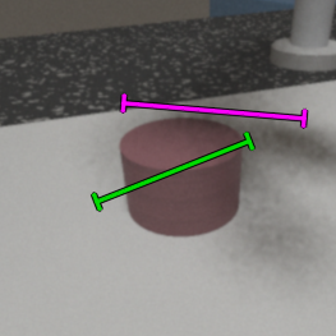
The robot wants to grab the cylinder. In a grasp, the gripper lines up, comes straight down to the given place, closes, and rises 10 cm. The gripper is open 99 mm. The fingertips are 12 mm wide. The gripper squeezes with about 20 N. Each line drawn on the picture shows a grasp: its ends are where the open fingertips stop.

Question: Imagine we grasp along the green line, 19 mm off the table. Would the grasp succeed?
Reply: Yes
